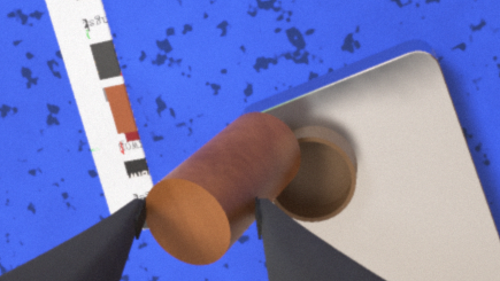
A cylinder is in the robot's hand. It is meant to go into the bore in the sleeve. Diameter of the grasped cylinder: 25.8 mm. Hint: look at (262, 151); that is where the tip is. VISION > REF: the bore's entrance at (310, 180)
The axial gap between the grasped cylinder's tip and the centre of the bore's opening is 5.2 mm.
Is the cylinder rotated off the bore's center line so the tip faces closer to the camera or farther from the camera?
Closer
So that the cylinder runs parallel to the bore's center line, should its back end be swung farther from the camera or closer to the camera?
Closer
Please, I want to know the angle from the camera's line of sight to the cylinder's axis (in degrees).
34 degrees
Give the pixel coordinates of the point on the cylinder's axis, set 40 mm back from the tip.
(200, 209)
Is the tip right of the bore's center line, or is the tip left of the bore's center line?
Left
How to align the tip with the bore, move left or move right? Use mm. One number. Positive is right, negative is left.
17.5
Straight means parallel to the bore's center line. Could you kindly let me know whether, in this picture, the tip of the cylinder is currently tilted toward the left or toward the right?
The tip is tilted toward the right.
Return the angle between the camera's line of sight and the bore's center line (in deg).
20 degrees
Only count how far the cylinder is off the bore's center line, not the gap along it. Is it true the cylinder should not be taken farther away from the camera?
No
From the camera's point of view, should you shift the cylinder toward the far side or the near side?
The far side
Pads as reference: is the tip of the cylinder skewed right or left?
Right
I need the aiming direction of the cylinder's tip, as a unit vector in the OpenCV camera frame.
[0.45, -0.47, 0.76]
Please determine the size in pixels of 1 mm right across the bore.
3.1
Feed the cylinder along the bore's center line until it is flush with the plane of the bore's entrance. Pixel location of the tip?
(264, 146)
